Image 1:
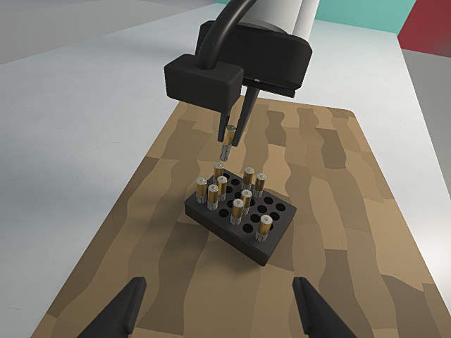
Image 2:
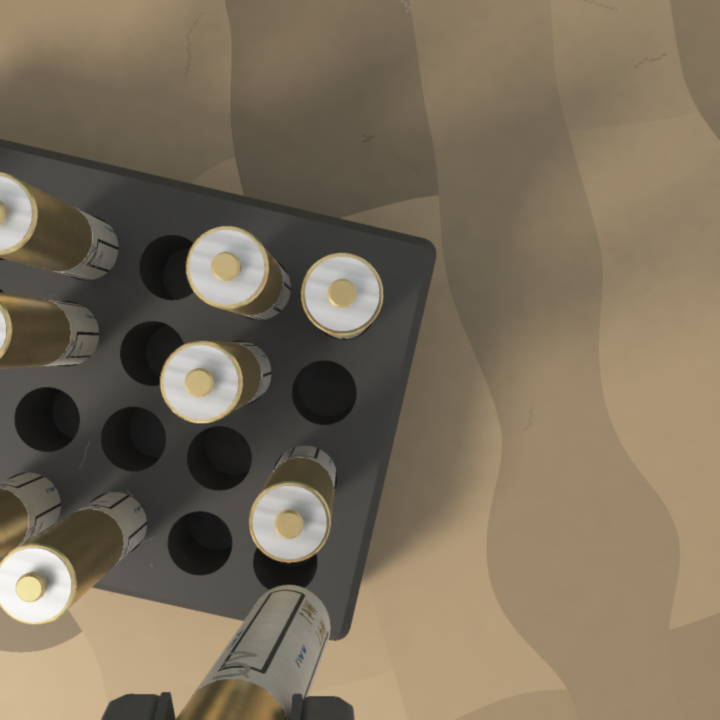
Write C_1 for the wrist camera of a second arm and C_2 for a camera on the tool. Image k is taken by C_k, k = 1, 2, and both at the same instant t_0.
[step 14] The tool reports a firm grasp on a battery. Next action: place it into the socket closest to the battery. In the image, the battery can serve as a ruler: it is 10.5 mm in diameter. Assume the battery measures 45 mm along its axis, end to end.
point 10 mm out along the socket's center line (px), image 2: (279, 582)
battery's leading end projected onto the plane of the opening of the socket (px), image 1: (222, 176)
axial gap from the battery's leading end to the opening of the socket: 28 mm
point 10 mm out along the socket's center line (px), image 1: (225, 170)

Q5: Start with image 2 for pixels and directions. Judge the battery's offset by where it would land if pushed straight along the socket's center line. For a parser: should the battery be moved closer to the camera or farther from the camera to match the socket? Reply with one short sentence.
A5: It should be moved farther from the camera.

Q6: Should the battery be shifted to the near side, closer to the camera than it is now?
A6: No
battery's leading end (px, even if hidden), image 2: (290, 624)
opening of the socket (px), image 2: (285, 562)
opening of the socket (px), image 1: (225, 176)
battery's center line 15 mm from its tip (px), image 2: (262, 680)
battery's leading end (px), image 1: (223, 158)
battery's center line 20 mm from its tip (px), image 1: (226, 145)
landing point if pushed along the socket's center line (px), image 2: (305, 556)
